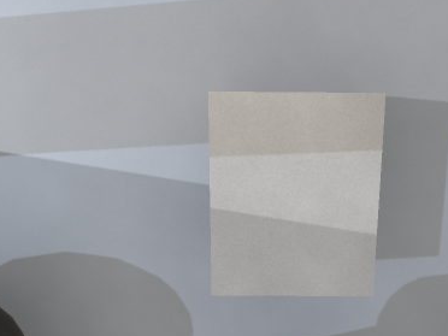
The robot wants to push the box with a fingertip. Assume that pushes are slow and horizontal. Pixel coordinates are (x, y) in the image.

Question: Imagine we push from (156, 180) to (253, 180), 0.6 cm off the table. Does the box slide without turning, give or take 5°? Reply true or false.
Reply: true
